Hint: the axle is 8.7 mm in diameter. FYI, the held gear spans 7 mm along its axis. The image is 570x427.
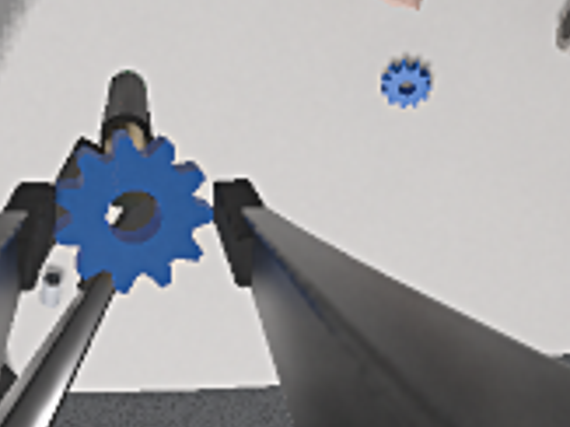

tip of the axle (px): (124, 185)
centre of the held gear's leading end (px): (129, 206)
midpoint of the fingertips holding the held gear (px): (134, 202)
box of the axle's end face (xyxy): [100, 162, 148, 208]
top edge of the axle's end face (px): (124, 162)
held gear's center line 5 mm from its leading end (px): (133, 213)
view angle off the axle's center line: 14 degrees
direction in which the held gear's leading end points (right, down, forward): [-0.13, -0.10, 0.99]
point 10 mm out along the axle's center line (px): (124, 199)

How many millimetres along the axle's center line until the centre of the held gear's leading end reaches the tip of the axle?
Unclear from nearly end-on: probably 0 to 12 mm. A side view would help.
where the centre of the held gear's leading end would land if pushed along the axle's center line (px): (129, 192)

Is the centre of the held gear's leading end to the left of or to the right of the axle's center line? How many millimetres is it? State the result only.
0.9 mm right

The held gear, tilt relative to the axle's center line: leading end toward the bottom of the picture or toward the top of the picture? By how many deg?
0 degrees

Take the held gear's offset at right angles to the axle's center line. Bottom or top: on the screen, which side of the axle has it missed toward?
bottom

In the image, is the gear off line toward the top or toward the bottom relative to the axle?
Toward the bottom
